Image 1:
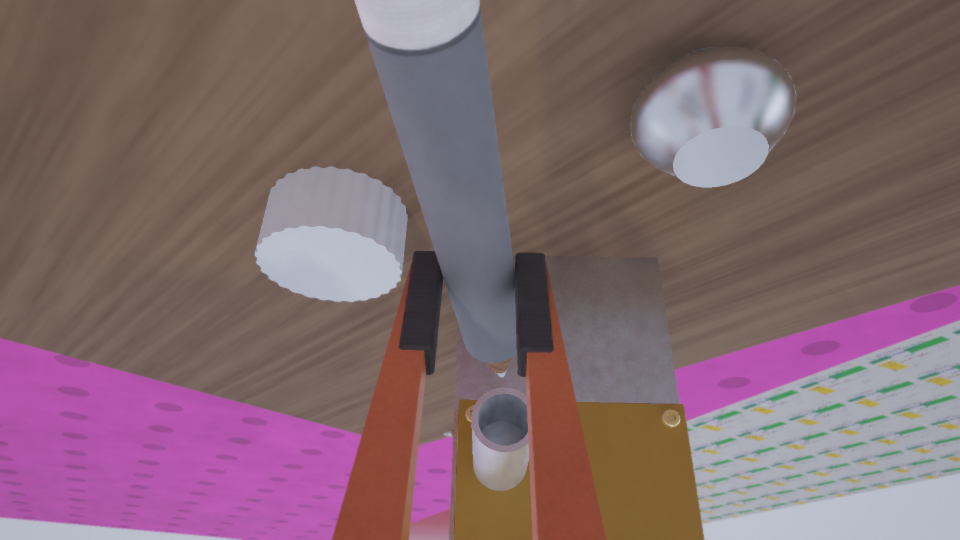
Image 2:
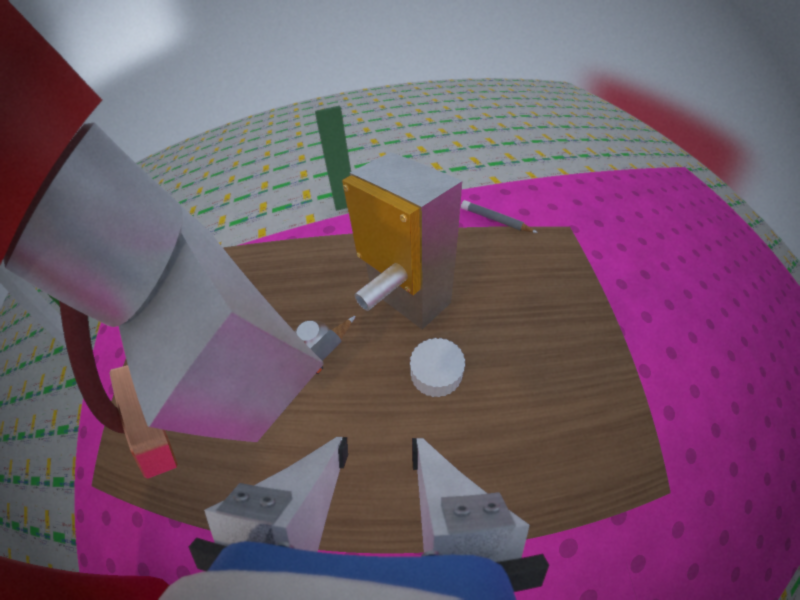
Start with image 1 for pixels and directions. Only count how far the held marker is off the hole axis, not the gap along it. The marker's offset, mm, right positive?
-1.7 mm
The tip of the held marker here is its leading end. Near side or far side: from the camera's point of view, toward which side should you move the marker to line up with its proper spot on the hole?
Near side
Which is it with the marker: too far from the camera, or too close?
Too far from the camera, 8.2 mm.
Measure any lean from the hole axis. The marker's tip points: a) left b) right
b
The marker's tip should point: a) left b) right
a
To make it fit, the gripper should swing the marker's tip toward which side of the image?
Left
